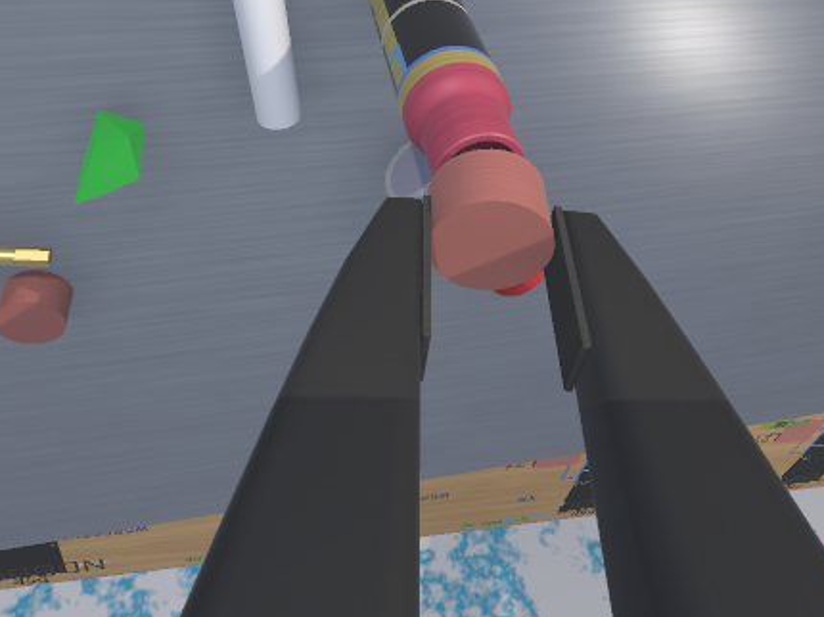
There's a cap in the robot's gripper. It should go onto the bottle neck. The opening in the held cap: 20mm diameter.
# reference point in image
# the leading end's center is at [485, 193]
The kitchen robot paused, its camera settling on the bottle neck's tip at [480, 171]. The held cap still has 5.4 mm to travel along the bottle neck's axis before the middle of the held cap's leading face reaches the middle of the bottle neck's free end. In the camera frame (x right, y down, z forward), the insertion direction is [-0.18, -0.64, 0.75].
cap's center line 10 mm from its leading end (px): [489, 230]
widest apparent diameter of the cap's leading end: 116 px
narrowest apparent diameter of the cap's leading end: 86 px
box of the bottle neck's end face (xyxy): [434, 133, 526, 206]
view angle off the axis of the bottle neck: 44°
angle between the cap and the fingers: 0°
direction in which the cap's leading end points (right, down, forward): [0.02, -0.63, 0.77]
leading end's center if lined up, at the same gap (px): [487, 189]
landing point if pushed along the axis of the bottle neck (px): [478, 175]
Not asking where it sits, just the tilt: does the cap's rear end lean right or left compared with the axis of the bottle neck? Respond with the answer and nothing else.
left
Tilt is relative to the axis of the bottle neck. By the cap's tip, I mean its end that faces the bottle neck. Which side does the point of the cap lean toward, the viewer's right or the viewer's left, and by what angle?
The viewer's right, 10°
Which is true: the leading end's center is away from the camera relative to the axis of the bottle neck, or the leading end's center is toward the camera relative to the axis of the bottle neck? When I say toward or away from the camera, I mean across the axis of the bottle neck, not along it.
away
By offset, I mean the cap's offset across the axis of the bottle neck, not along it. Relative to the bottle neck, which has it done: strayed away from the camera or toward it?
away
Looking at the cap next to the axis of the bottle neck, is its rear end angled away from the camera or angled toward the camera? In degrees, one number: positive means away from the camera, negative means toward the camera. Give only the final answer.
-5
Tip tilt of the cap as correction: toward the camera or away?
As correction, the tip should be tilted 5° toward the camera.
